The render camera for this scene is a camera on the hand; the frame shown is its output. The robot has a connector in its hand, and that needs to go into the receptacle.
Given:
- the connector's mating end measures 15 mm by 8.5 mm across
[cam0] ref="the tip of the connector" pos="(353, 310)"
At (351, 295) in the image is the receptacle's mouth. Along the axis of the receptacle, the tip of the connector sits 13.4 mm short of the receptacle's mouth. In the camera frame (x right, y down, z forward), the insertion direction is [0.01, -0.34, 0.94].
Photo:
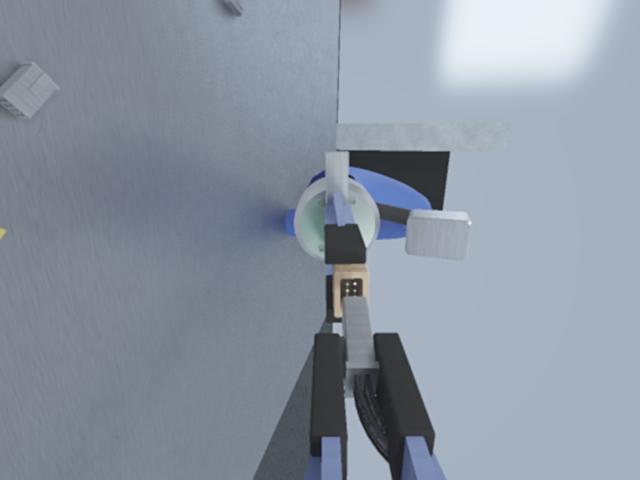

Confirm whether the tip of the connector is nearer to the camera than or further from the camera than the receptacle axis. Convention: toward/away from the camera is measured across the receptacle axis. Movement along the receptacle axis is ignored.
Nearer
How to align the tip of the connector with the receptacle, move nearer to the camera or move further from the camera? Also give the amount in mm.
2 mm further
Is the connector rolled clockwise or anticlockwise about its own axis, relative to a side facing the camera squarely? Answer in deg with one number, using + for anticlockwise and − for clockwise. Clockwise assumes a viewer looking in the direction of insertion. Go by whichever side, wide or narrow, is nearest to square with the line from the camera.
-6
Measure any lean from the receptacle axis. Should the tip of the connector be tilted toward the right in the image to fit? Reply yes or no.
no
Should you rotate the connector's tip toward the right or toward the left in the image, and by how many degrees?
Toward the left, 3°
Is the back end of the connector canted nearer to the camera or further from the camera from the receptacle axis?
Further
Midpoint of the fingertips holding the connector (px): (355, 354)
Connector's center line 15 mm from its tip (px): (357, 346)
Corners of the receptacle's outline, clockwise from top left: (340, 278), (363, 278), (362, 312), (340, 312)
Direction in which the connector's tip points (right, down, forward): [0.01, -0.59, 0.80]
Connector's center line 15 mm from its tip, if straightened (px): (358, 336)
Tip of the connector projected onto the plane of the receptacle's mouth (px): (350, 292)
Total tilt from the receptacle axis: 17°
